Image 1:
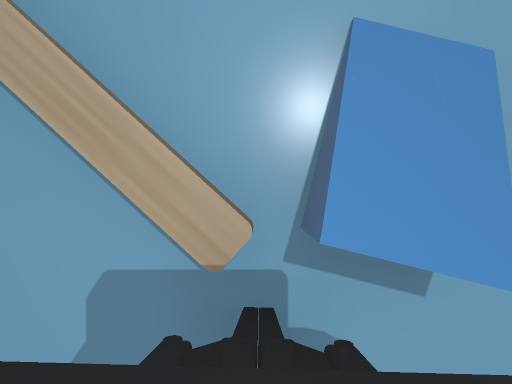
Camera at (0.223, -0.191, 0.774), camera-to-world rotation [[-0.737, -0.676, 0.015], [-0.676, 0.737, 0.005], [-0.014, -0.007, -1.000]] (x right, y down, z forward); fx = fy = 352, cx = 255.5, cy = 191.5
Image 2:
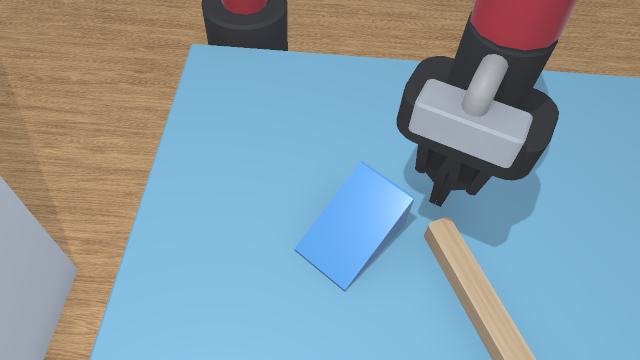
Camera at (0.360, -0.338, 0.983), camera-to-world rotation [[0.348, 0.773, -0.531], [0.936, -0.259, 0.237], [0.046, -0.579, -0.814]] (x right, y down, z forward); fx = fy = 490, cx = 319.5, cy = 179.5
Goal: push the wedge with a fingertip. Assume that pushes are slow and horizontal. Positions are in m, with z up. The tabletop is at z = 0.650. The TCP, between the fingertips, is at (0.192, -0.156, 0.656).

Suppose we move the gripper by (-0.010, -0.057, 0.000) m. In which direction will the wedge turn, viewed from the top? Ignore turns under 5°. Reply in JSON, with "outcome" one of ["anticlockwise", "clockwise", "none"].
{"outcome": "anticlockwise"}

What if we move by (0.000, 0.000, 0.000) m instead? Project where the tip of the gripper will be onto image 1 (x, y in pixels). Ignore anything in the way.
(258, 336)

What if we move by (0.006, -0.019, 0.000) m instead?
(284, 282)

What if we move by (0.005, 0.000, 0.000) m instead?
(247, 326)

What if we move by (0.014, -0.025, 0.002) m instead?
(279, 254)
